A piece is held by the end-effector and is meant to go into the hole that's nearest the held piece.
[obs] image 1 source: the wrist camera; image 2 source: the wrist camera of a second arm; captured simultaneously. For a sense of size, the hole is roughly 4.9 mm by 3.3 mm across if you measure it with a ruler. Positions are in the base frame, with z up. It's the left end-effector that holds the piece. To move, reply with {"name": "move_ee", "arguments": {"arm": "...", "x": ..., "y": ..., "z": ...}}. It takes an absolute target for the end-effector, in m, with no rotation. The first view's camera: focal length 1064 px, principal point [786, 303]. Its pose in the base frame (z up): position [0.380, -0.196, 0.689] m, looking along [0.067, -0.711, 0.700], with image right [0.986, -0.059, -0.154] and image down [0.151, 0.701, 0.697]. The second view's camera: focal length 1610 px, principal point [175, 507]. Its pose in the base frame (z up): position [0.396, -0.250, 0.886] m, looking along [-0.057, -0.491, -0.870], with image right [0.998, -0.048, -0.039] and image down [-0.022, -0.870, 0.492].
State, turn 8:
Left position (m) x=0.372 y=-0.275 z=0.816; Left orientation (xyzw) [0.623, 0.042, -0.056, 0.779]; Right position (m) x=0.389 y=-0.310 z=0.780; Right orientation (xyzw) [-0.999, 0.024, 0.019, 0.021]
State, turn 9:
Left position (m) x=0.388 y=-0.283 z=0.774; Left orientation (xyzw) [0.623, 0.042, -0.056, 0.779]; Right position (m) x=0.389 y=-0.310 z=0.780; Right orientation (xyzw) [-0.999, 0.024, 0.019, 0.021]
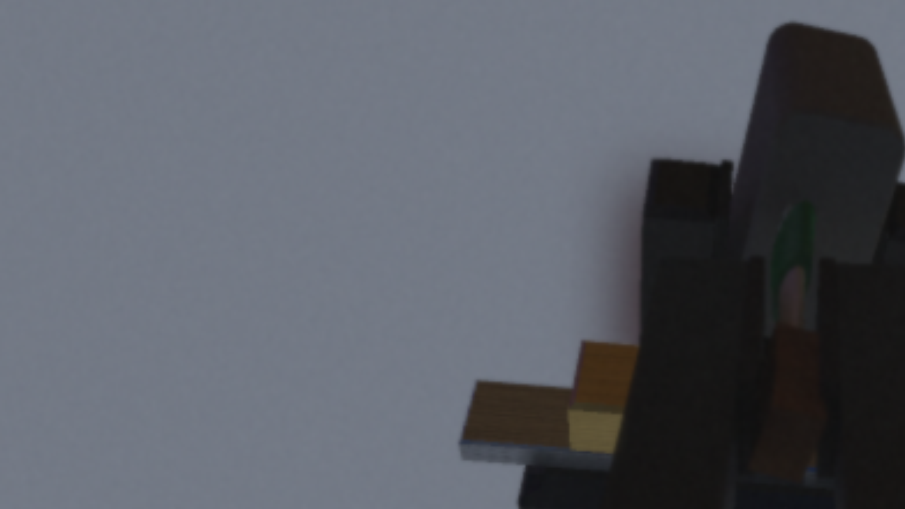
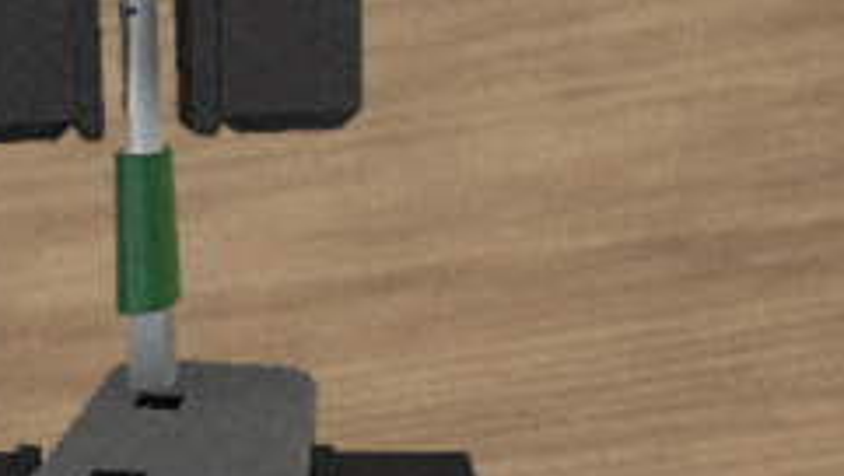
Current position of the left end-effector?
x=0.388 y=-0.283 z=0.774
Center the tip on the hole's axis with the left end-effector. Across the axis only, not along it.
{"name": "move_ee", "arguments": {"arm": "left", "x": 0.389, "y": -0.283, "z": 0.775}}
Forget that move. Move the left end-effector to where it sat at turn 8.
{"name": "move_ee", "arguments": {"arm": "left", "x": 0.372, "y": -0.275, "z": 0.816}}
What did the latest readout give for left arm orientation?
[0.623, 0.042, -0.056, 0.779]
